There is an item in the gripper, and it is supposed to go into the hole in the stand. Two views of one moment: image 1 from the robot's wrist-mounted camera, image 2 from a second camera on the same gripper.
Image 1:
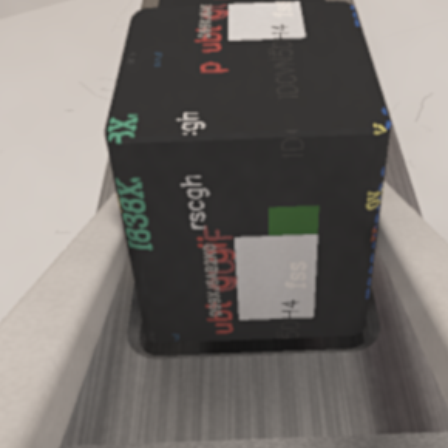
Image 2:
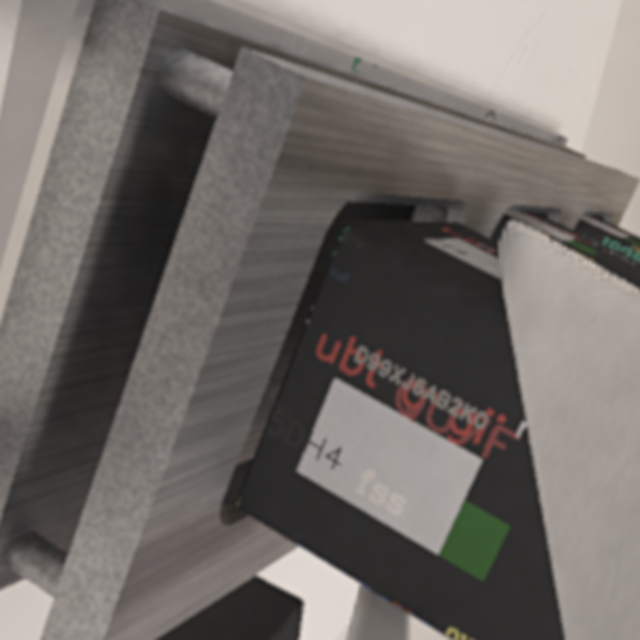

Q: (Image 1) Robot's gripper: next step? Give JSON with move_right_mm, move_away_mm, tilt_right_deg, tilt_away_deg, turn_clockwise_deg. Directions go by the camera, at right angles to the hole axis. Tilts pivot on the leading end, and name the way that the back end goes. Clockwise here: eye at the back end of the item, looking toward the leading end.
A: {"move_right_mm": -0.3, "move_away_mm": 0.0, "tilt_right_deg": 0, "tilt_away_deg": 0, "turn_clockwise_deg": 0}
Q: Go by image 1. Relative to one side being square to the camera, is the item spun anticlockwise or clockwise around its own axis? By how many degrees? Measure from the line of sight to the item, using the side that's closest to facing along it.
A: 0 deg
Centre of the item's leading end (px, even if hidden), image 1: (252, 258)
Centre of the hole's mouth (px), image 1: (251, 258)
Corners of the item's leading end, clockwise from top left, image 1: (162, 197), (337, 190), (364, 334), (146, 342)
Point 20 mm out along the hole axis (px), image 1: (248, 184)
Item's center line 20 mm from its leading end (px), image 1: (249, 184)
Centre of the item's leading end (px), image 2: (356, 352)
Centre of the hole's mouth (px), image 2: (356, 350)
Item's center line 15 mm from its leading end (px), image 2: (446, 401)
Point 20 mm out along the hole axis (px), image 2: (478, 416)
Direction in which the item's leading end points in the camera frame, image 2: [-0.85, -0.45, 0.25]
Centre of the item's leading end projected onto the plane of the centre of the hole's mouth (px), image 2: (355, 352)
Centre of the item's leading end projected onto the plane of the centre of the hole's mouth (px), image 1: (252, 259)
